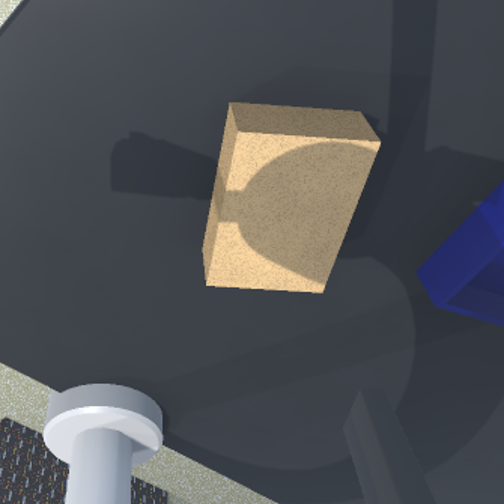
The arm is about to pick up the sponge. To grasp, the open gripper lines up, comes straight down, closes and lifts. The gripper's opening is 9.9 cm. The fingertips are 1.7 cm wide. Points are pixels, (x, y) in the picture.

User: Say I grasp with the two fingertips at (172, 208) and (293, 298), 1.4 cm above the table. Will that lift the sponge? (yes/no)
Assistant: no
